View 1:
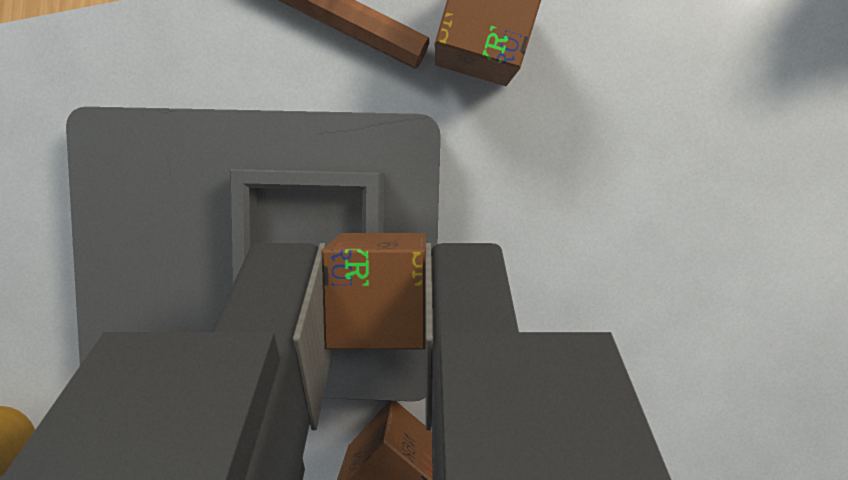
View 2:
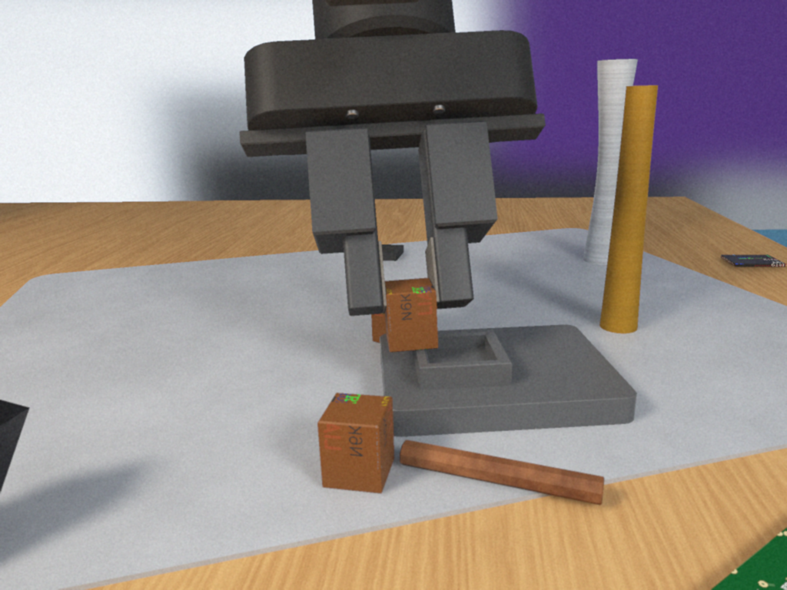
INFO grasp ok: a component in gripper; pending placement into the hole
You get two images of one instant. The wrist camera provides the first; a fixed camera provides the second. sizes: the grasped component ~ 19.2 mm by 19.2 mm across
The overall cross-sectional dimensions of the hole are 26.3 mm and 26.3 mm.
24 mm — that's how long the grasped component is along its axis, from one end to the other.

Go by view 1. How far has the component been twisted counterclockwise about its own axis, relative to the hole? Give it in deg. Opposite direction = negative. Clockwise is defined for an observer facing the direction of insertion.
1.4
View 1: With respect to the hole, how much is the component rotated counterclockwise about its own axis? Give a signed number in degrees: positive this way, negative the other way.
1.4
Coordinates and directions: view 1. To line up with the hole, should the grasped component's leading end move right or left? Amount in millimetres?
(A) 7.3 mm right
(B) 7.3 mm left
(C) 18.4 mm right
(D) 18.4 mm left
D
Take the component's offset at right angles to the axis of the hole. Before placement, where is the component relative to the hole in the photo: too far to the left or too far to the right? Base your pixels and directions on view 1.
It's too far to the right.
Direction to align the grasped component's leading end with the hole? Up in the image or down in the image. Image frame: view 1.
Up
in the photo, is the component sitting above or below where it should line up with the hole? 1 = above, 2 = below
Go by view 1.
2
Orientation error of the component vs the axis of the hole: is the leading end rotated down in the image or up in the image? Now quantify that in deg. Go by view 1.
1.4° up
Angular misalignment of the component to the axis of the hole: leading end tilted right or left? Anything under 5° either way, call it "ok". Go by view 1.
ok
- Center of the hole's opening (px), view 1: (304, 246)
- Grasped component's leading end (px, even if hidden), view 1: (383, 273)
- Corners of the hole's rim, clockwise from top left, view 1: (247, 187), (361, 190), (360, 303), (249, 300)
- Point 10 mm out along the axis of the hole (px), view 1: (292, 252)
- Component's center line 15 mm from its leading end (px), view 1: (378, 289)
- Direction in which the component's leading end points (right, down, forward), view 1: [0.00, -0.15, 0.99]
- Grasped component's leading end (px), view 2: (411, 341)
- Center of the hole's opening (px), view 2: (458, 346)
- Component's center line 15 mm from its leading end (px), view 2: (409, 307)
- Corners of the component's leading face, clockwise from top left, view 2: (387, 335), (430, 332), (436, 348), (390, 352)
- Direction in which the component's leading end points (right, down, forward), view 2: [0.05, 0.95, 0.30]
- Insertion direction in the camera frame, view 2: [0.03, 0.95, 0.32]
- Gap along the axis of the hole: 0.6 mm
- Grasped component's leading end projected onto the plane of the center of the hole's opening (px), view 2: (411, 343)
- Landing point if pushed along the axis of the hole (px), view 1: (384, 273)
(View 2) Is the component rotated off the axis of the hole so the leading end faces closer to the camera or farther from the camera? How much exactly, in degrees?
1.2° closer
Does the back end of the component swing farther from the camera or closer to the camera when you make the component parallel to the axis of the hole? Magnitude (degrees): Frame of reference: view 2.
1.2° closer
